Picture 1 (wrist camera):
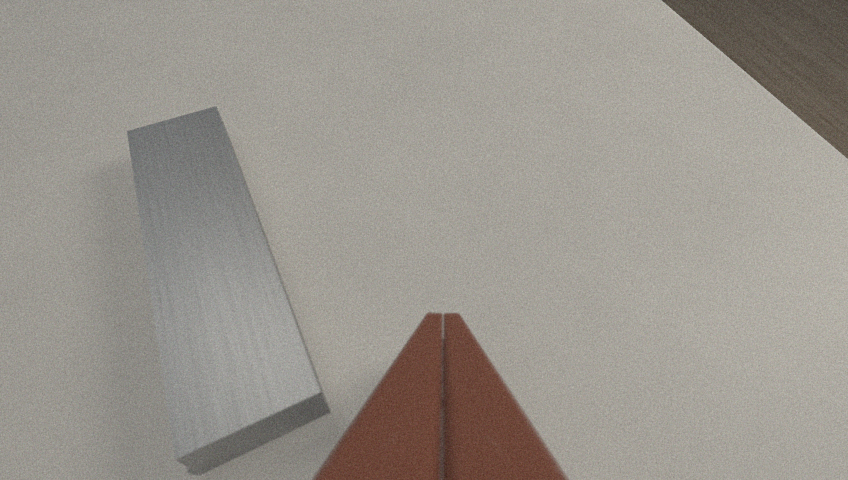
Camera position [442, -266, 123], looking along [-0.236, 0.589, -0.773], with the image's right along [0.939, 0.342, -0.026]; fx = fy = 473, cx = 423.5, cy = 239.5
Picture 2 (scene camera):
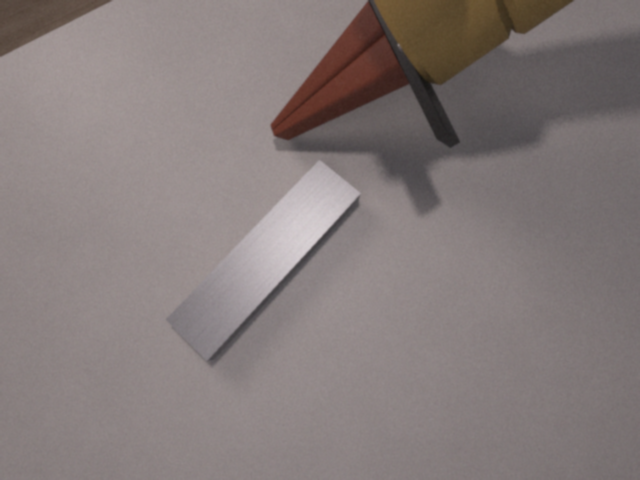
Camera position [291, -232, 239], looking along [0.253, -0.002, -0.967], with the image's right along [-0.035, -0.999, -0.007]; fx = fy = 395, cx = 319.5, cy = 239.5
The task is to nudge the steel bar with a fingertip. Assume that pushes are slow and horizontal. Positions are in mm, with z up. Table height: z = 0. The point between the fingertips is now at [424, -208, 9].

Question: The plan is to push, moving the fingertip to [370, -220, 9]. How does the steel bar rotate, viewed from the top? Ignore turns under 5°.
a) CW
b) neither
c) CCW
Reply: a
